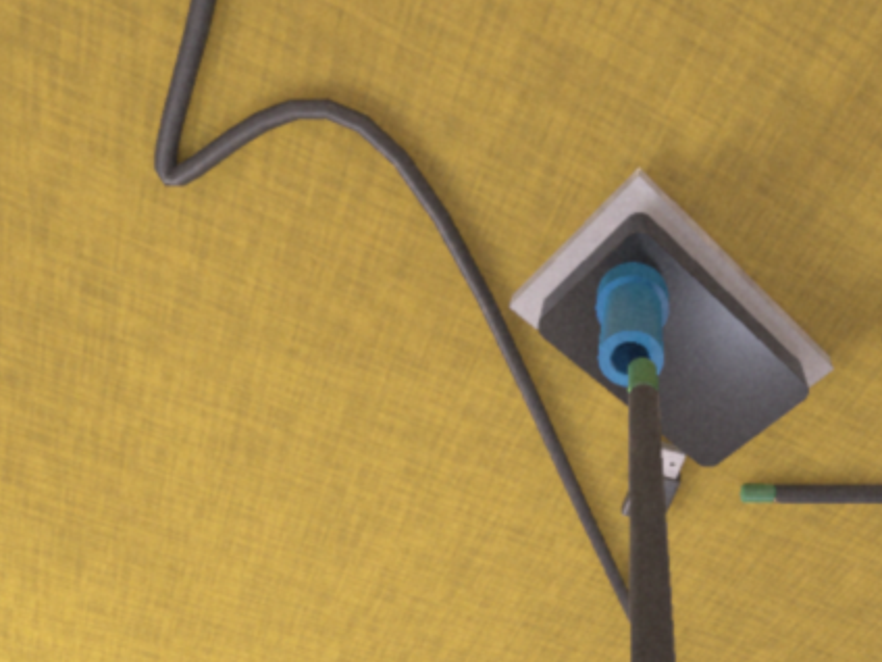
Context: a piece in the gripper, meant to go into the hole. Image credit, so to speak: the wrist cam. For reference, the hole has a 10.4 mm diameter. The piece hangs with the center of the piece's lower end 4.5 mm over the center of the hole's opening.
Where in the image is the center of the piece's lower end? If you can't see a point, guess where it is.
(642, 368)
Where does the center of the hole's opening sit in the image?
(631, 359)
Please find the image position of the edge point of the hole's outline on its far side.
(630, 376)
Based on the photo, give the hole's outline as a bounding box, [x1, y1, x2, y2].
[611, 342, 650, 375]
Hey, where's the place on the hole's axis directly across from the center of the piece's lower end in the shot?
(630, 368)
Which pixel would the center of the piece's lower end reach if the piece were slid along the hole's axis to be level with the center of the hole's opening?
(642, 359)
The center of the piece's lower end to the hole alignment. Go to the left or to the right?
left
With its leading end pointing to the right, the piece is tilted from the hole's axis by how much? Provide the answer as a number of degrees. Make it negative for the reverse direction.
-1
